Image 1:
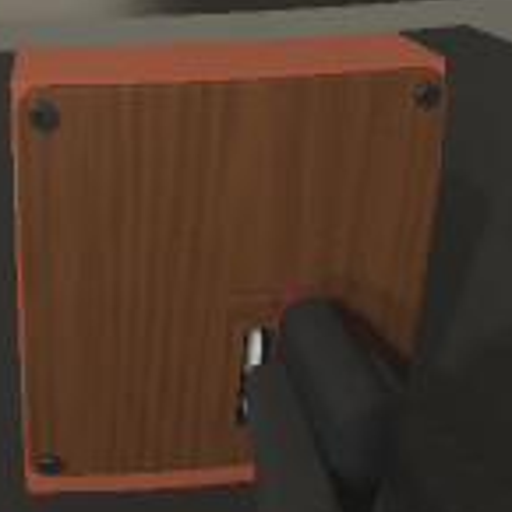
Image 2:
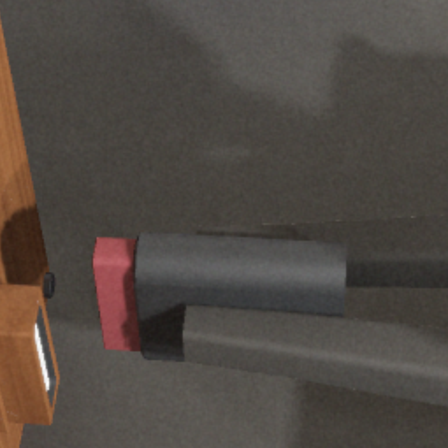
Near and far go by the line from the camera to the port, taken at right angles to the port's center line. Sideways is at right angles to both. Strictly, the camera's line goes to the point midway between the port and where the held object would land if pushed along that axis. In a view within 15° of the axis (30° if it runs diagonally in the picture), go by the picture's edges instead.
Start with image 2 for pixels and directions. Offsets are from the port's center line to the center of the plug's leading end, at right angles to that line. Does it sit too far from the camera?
No.

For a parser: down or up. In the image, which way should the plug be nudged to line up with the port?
down
